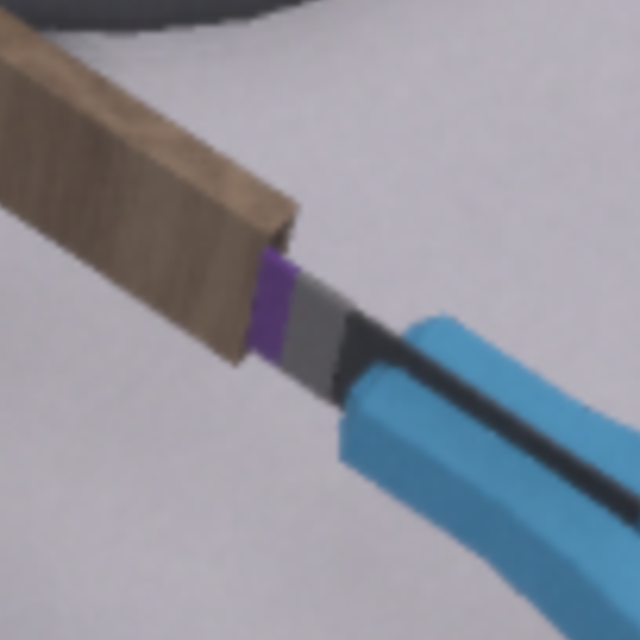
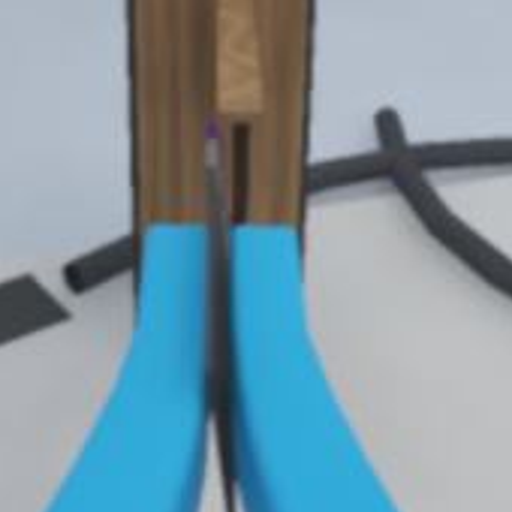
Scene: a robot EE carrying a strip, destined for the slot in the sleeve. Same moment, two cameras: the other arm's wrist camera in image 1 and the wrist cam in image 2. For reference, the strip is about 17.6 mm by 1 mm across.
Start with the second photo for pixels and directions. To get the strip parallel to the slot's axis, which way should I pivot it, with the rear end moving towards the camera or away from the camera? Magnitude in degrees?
0°
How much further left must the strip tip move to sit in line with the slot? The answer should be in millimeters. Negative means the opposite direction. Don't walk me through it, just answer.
-2.1
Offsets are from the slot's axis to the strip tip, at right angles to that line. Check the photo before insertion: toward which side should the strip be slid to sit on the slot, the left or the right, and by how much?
The right, 2.1 mm
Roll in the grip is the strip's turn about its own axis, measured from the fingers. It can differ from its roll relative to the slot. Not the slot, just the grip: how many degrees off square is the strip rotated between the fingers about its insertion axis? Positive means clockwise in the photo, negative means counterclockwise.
-7°
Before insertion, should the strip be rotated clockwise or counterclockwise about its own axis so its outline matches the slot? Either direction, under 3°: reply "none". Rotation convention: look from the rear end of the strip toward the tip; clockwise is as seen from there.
Clockwise
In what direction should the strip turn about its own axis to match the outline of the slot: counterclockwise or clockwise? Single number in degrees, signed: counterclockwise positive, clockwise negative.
-7
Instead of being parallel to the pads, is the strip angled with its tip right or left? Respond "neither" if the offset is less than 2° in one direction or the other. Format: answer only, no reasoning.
neither
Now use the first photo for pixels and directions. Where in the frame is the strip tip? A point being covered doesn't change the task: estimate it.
x=256, y=298
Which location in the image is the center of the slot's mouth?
x=266, y=288
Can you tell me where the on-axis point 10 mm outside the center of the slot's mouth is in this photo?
x=350, y=344
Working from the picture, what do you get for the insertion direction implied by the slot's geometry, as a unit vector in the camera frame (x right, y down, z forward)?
[-0.75, -0.58, 0.33]
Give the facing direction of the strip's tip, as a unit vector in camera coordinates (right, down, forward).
[-0.75, -0.58, 0.33]
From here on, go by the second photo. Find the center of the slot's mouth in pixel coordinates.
x=239, y=197
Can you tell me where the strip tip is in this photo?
x=220, y=193
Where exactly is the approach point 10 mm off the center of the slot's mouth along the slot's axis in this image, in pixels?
x=240, y=244
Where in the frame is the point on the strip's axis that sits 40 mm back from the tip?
x=222, y=441
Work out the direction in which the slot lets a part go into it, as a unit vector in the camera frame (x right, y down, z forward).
[0.03, -0.40, 0.92]
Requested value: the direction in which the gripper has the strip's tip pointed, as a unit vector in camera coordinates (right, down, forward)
[0.03, -0.41, 0.91]
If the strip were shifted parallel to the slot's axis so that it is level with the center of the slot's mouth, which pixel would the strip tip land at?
x=220, y=192
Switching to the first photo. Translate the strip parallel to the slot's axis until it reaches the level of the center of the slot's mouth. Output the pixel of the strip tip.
x=255, y=297
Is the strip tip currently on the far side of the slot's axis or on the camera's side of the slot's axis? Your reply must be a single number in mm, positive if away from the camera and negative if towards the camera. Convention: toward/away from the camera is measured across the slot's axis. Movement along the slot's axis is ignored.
-1.7
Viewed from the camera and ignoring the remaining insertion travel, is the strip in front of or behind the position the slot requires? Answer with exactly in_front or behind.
in_front
